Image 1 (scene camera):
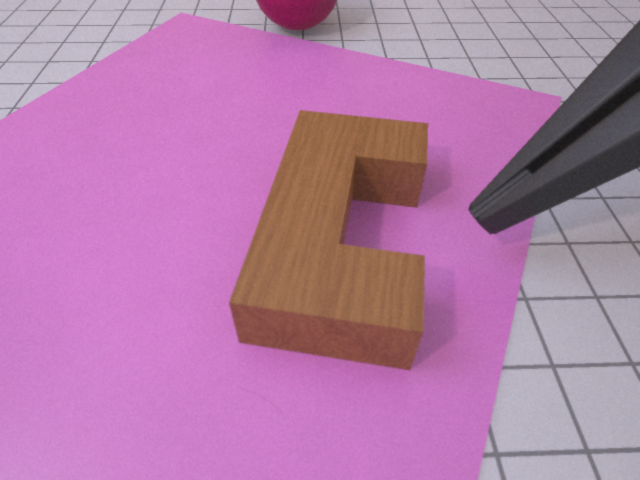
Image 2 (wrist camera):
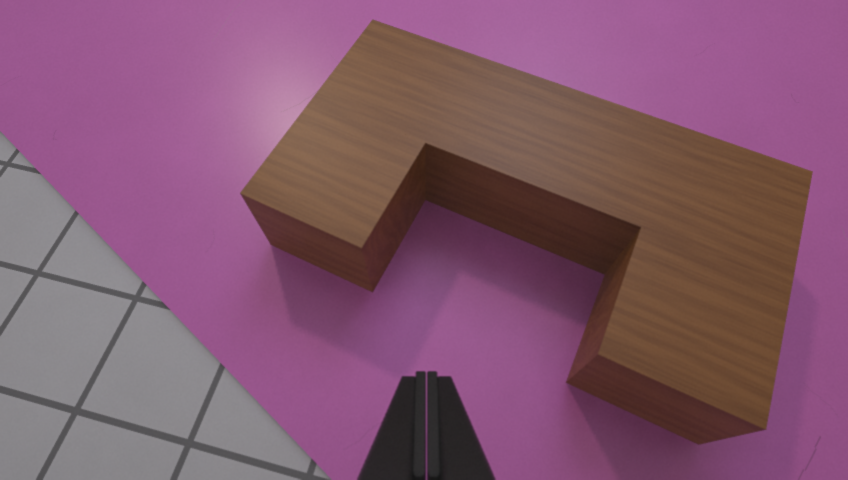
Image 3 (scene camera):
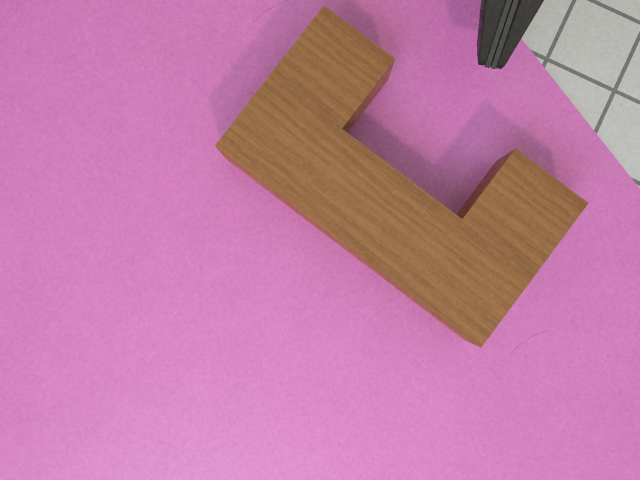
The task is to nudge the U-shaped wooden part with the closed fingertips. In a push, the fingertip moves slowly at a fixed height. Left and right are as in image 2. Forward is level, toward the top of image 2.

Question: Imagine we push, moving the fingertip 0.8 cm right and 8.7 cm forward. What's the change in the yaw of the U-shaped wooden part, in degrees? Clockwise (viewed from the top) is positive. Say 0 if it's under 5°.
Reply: 33
